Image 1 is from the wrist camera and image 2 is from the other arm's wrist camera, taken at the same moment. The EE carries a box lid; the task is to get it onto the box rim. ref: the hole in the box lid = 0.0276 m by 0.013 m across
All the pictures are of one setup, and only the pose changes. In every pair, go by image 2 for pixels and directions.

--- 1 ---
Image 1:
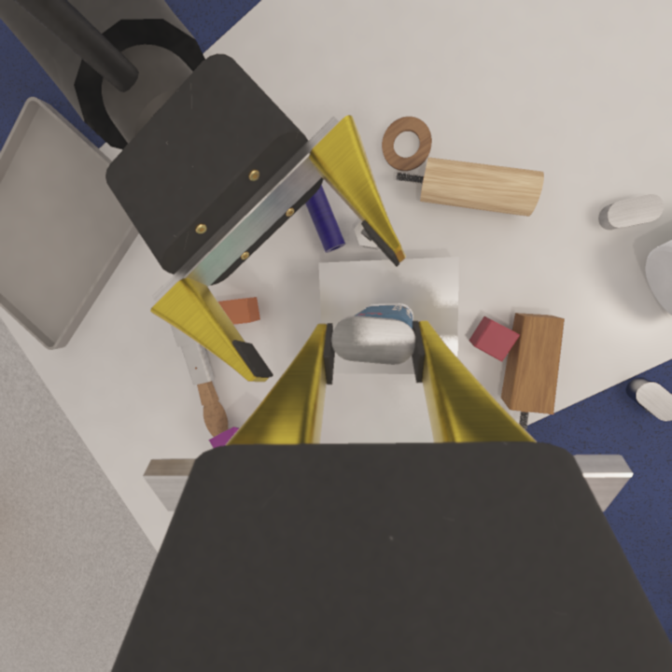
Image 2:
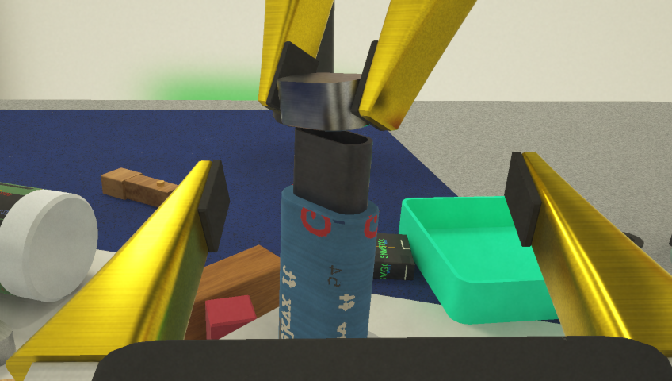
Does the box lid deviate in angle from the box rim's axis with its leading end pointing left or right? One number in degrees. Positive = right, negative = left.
9

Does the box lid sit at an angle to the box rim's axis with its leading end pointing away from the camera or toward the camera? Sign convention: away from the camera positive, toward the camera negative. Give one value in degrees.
-4

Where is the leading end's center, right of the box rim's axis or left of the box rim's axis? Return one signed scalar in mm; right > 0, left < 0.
-2

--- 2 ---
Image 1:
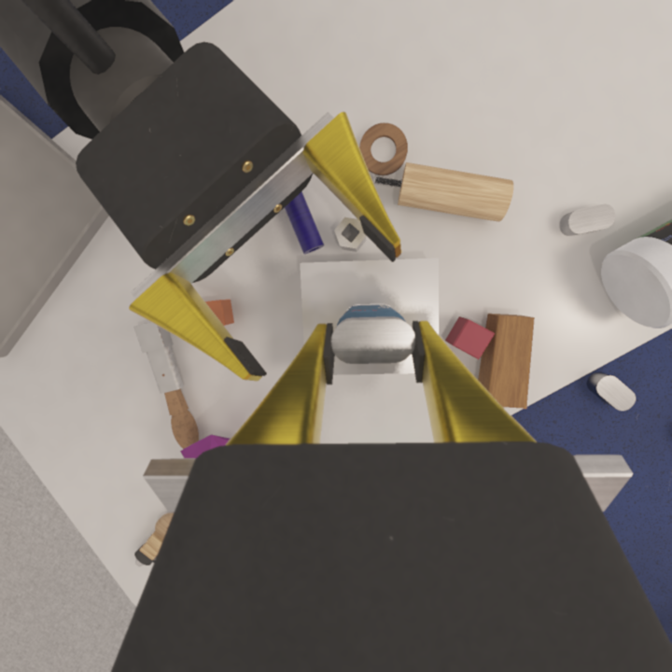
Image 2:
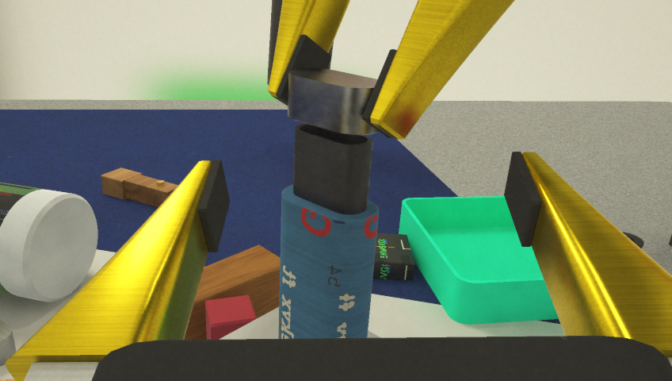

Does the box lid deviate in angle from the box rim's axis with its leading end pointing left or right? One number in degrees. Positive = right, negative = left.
0

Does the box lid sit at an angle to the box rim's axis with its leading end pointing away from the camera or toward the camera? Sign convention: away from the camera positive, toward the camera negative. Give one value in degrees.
0

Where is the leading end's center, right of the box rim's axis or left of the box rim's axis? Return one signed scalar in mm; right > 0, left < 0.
0
